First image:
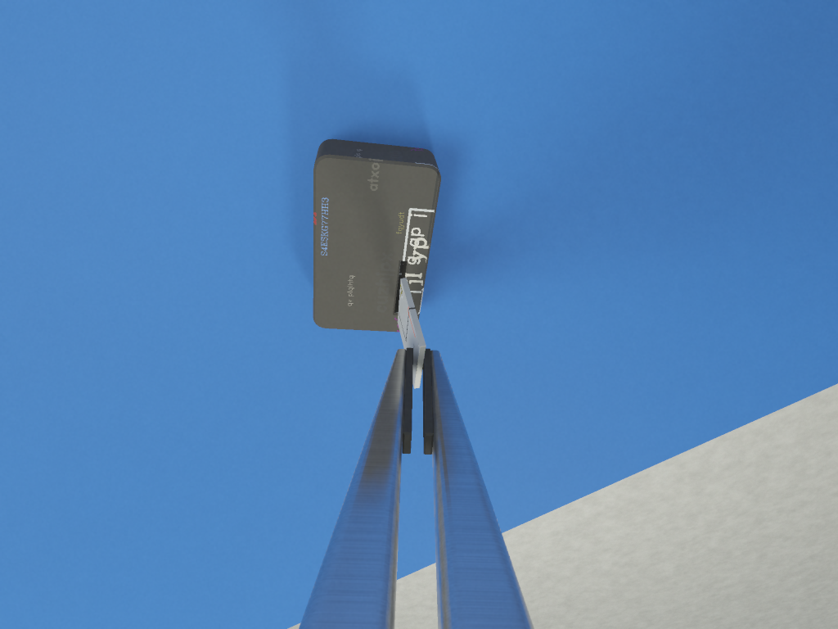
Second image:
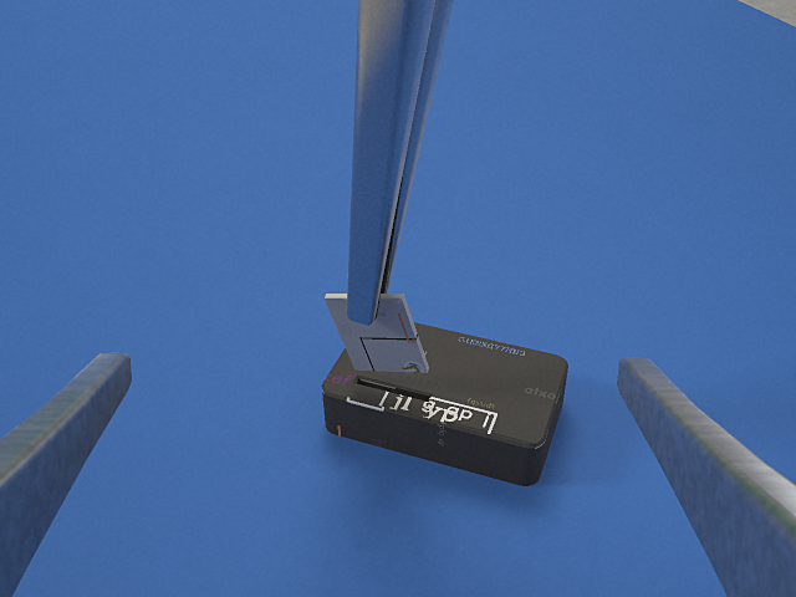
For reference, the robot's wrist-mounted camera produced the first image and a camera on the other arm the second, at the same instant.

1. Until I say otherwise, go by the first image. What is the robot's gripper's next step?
Tilt the grasped memory card's rear end 7° left and 13° towards the camera, pivoting on its leading end. Turn it 4° clockwise, as seen from its rear end. Then guide it straight in.
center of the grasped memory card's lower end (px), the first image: [401, 300]
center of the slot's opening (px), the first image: [400, 288]
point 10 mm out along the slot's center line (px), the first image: [402, 303]
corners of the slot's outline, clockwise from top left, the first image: [400, 261], [407, 262], [400, 314], [394, 313]
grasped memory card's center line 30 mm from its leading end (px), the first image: [418, 363]
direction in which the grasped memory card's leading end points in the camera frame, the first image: [-0.22, -0.73, 0.64]
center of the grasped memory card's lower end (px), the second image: [391, 369]
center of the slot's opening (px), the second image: [392, 388]
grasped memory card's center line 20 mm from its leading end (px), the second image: [374, 324]
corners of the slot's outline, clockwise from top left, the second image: [358, 376], [430, 395], [427, 400], [355, 381]
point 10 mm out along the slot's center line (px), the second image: [392, 364]
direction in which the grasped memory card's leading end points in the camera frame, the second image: [0.25, 0.71, 0.66]
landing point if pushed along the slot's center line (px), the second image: [392, 388]
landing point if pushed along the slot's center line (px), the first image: [400, 289]
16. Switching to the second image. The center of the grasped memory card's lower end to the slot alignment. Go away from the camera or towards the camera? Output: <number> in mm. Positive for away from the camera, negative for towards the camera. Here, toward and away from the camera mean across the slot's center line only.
-0.1
